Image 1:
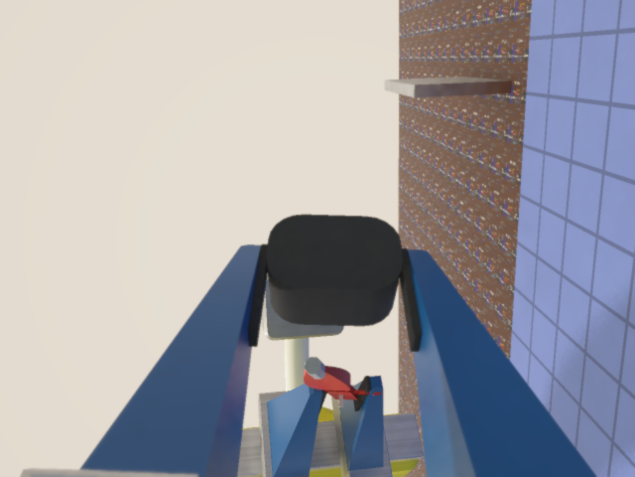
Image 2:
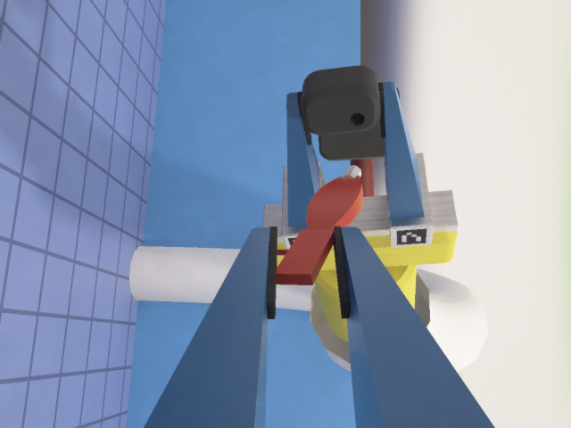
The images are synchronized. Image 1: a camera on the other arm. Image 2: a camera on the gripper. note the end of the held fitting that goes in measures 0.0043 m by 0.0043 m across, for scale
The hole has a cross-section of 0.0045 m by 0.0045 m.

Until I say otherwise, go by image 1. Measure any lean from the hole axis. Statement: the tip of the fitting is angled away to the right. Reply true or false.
false
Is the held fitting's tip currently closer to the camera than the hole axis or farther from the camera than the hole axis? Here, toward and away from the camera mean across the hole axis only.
Closer
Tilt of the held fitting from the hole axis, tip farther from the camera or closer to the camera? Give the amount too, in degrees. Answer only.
Closer, 15 degrees
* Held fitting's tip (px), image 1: (312, 365)
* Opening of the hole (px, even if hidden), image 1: (306, 303)
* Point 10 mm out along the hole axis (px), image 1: (306, 326)
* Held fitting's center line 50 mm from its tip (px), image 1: (343, 392)
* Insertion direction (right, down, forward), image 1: [0.02, -0.59, -0.80]
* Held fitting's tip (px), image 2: (353, 172)
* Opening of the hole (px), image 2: (357, 119)
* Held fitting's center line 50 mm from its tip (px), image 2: (304, 259)
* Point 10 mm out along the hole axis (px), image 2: (358, 135)
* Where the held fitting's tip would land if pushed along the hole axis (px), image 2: (352, 122)
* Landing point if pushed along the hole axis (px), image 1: (314, 308)
